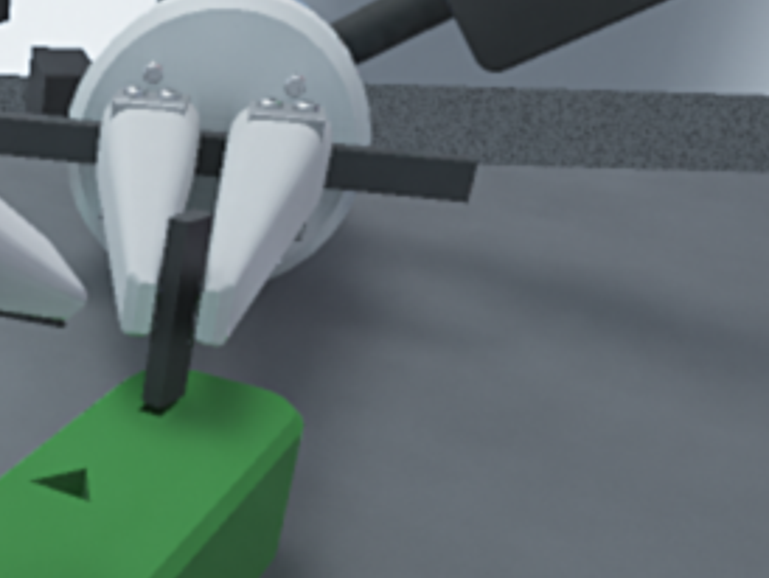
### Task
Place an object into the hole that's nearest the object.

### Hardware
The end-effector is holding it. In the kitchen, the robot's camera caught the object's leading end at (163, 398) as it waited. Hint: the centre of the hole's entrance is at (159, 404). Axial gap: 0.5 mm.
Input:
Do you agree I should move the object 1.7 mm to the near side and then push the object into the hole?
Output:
No. Swing the object's top 2° to the near side, pivoting on its tip. Turn it 9° counterclockwise, as seen from its top. Then make that move, and guide it straight in.

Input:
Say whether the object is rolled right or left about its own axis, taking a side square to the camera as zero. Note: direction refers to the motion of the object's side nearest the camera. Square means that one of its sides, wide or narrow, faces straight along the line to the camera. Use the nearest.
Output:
left

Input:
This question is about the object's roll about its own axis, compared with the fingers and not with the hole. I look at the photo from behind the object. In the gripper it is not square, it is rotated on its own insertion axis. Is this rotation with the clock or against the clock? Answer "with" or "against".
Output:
with

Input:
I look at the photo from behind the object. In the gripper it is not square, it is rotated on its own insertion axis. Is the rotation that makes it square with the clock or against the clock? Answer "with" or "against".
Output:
against

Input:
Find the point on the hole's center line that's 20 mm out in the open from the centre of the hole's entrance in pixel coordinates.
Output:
(176, 290)

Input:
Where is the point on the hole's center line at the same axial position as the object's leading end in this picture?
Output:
(159, 402)

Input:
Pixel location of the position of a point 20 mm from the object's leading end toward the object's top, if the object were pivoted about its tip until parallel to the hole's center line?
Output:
(180, 283)
